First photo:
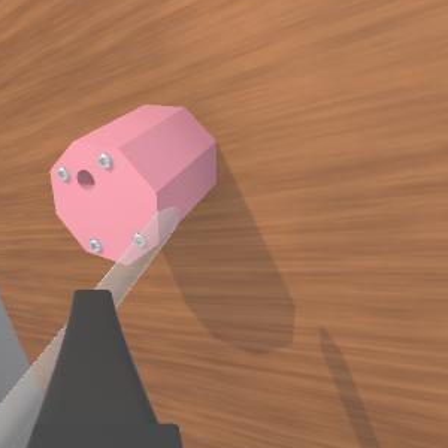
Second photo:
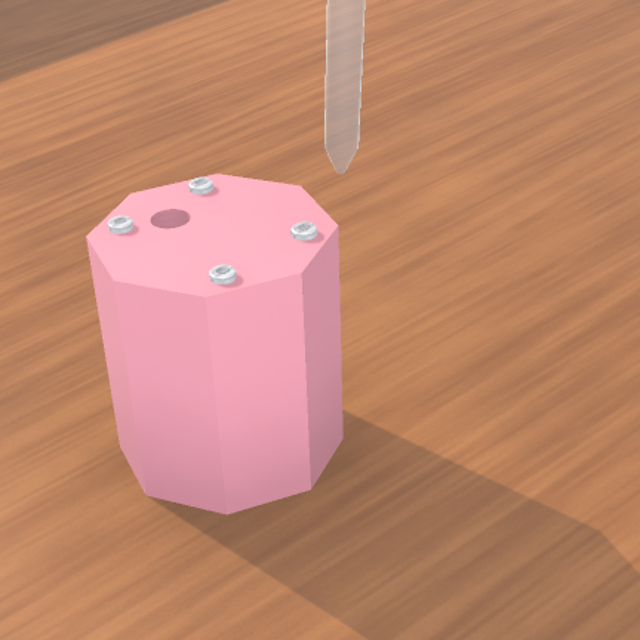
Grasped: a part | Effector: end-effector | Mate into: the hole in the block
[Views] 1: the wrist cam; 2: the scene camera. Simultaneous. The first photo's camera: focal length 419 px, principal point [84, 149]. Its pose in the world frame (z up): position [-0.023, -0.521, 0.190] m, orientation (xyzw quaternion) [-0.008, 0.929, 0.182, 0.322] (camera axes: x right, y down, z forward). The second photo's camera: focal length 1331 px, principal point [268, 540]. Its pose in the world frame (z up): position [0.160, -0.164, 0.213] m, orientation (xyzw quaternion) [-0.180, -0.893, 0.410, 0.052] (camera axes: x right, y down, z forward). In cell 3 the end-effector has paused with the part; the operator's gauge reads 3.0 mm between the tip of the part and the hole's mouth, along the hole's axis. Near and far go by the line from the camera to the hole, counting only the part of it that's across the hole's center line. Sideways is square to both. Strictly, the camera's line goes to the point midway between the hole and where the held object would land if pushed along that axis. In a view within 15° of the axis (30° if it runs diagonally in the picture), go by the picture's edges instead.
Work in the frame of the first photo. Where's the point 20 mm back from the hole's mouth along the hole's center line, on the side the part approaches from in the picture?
[55, 199]
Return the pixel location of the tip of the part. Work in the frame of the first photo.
[175, 208]
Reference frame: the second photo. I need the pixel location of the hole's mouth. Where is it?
[170, 218]
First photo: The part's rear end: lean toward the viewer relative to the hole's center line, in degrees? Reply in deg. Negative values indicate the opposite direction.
-8
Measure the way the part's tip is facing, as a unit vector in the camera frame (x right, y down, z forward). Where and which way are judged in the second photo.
[0.01, 0.62, 0.78]
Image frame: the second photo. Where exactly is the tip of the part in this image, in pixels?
[340, 171]
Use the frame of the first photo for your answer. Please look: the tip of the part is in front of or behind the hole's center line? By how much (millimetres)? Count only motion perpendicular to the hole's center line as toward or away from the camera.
31 mm in front
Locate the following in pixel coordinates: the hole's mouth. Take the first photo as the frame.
[85, 180]
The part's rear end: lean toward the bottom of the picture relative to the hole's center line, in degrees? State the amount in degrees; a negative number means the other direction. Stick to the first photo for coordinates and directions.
7
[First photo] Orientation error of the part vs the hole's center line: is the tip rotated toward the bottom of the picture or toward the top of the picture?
Up
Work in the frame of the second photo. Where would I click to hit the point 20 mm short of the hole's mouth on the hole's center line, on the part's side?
[161, 139]
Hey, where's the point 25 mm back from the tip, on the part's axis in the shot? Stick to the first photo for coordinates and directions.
[141, 252]
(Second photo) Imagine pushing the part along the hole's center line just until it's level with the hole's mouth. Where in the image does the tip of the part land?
[340, 182]
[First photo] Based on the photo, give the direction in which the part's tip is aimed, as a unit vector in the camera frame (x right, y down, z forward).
[0.59, -0.49, 0.63]
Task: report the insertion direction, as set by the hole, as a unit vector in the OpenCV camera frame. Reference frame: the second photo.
[0.06, 0.75, 0.66]
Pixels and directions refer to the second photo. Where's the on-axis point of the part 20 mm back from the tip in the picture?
[342, 99]
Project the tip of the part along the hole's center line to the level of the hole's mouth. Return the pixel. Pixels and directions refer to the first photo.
[179, 205]
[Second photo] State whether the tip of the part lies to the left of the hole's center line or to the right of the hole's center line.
Right
